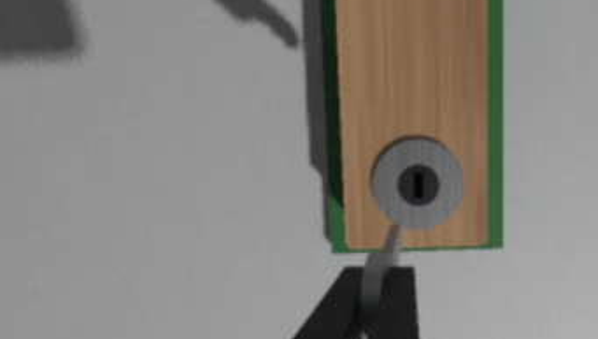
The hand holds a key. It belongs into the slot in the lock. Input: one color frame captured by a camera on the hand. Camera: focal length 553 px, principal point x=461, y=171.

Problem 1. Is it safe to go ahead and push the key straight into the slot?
No. Tilt the key's rear end 4° right and 8° toward the top of the picture, pivoting on its tip. Move the key 5.5 mm right and 5.8 mm toward the top of the picture. Then guide it straight in.
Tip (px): x=397, y=234
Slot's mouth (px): x=418, y=185
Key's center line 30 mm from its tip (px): x=381, y=290
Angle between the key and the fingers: 0°
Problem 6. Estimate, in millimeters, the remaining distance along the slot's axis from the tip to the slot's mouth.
Hard to tell when looking along the axis: probably 39 to 58 mm. A side view would help.
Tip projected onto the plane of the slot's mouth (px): x=402, y=202
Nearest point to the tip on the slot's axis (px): x=418, y=212
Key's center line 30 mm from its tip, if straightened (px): x=391, y=271
